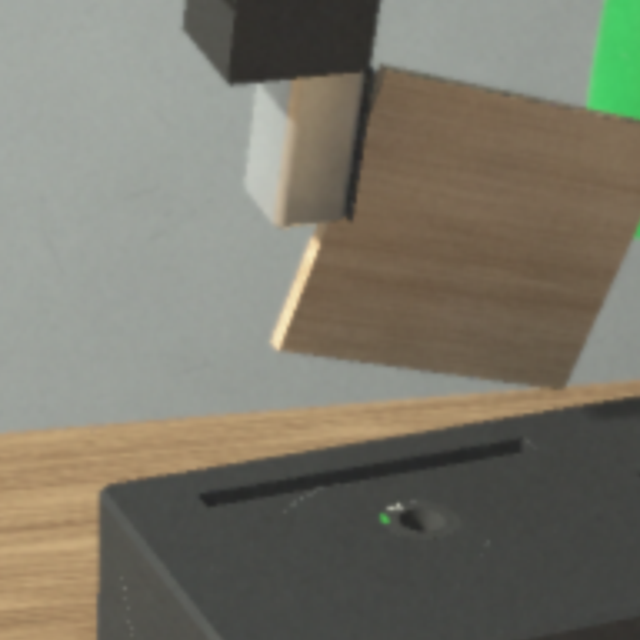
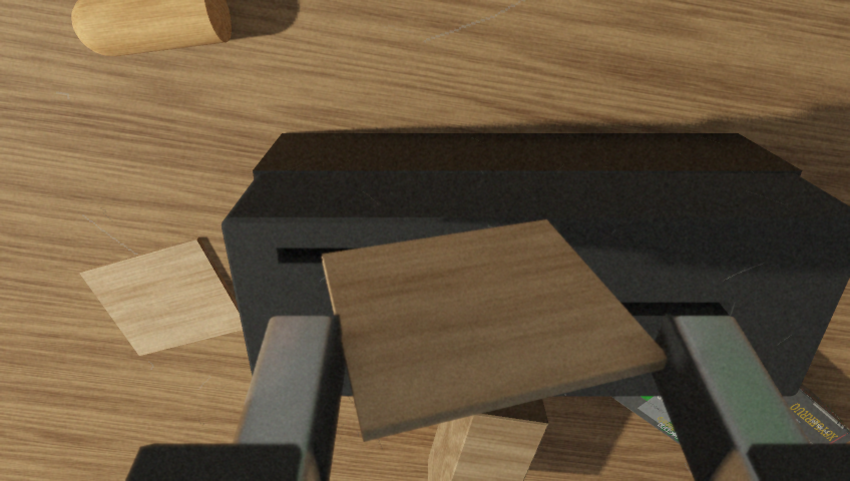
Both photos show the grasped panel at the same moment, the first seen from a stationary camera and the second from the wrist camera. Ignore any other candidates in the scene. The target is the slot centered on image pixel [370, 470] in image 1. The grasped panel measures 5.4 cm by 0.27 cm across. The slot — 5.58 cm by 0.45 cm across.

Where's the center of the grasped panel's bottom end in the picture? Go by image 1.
x=422, y=367
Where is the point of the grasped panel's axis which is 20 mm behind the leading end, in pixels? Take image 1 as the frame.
x=469, y=255
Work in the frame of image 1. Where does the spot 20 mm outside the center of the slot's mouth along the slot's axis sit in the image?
x=377, y=351
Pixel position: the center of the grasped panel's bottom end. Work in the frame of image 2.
x=439, y=240
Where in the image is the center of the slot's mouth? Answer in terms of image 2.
x=386, y=255
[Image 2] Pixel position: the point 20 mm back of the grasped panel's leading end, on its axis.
x=470, y=295
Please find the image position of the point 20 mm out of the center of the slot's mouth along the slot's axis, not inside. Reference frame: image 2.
x=380, y=300
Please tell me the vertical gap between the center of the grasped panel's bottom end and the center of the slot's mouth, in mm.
10.7
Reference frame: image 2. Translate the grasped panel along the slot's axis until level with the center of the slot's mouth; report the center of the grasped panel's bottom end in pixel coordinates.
x=438, y=219
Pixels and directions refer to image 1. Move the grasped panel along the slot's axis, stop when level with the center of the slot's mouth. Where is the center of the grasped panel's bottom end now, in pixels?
x=417, y=429
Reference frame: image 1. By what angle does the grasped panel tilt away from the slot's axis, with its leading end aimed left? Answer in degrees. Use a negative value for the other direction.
18
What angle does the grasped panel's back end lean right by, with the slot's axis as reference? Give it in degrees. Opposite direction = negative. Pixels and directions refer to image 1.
18
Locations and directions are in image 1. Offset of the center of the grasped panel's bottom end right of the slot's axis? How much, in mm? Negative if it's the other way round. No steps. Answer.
6.9
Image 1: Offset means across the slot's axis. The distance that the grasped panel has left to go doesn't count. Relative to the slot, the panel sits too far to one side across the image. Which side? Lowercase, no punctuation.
right
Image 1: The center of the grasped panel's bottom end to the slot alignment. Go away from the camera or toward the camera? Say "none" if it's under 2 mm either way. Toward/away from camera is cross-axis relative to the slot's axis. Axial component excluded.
Toward
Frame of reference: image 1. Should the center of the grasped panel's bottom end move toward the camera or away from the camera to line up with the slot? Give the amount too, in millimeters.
15.6 mm toward
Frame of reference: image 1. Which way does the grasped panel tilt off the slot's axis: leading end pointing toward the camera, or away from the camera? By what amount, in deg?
2° toward
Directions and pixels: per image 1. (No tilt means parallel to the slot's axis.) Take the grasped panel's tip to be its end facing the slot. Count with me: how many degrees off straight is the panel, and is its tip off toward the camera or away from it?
2 degrees, toward the camera.
